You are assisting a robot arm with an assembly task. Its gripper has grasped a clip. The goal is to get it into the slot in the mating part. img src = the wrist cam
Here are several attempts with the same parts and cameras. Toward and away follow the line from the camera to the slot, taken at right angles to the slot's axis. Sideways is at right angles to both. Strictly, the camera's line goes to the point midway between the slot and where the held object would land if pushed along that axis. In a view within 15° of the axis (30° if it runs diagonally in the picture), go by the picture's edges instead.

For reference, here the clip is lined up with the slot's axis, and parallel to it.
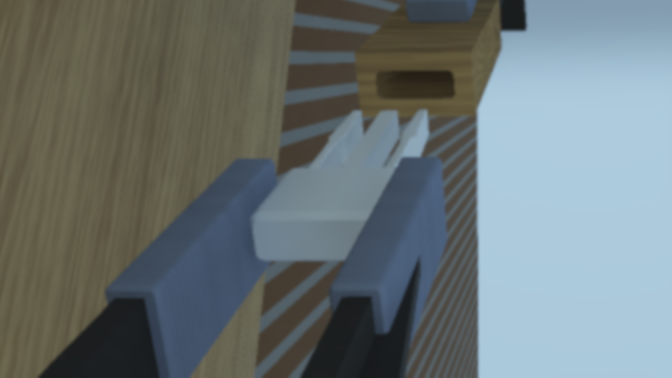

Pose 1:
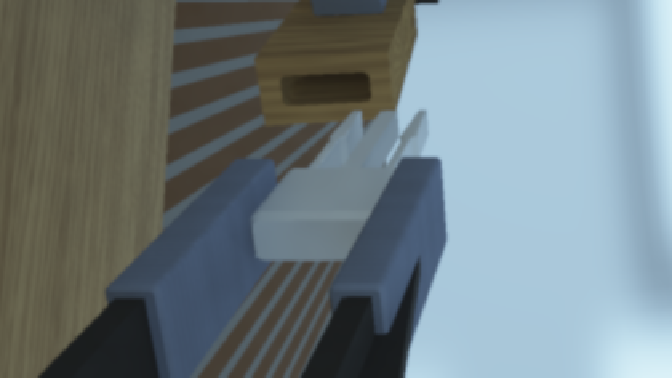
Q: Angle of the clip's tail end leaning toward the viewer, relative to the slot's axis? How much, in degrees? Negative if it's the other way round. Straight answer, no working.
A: 1
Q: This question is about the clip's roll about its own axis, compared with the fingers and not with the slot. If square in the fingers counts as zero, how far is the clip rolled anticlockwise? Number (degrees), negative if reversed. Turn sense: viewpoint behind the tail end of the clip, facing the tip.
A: 0
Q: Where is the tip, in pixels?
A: (390, 122)
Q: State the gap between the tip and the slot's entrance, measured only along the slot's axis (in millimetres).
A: 8.6 mm

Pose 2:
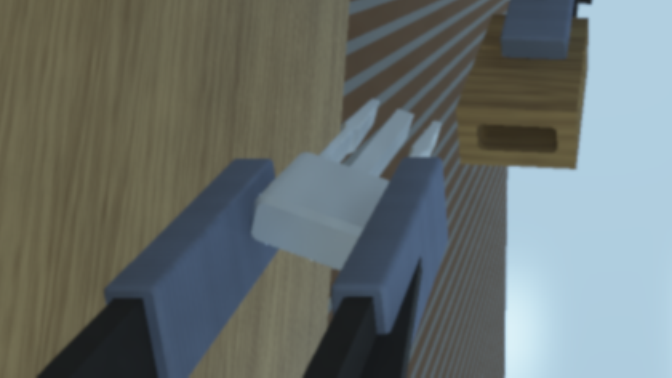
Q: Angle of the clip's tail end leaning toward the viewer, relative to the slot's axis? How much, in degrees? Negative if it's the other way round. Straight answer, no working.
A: 8
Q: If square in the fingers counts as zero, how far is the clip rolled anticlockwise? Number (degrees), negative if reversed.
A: -19
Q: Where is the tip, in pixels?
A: (403, 122)
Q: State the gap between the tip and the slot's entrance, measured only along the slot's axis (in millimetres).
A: 12.1 mm
